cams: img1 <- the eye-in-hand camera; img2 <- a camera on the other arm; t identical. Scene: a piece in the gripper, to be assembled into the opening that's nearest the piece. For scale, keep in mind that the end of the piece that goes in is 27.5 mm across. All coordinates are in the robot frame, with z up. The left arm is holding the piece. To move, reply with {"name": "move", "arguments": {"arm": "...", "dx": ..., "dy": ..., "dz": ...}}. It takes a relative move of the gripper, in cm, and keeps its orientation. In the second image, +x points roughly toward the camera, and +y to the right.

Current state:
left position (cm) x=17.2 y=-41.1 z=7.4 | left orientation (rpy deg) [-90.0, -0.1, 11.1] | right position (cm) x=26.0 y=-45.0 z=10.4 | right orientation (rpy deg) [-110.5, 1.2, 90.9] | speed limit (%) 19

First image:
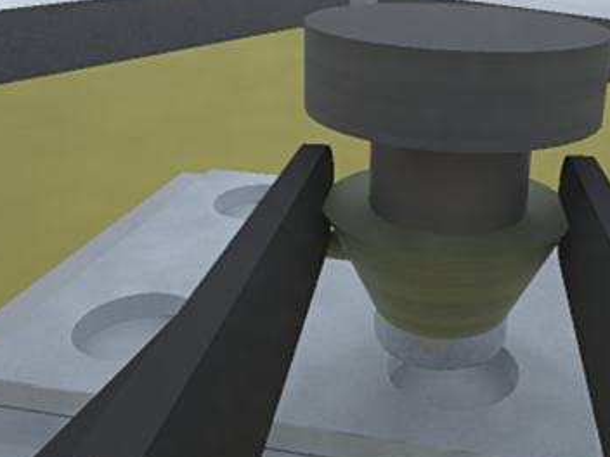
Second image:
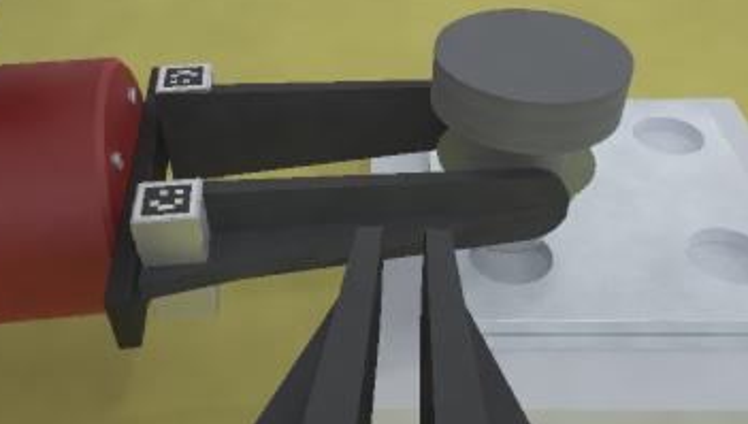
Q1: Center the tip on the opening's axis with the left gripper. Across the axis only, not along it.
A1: {"name": "move", "arguments": {"arm": "left", "dx": 0.3, "dy": 0.3, "dz": 0.0}}

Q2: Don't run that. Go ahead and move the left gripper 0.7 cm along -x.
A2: {"name": "move", "arguments": {"arm": "left", "dx": -0.7, "dy": 0.0, "dz": 0.0}}
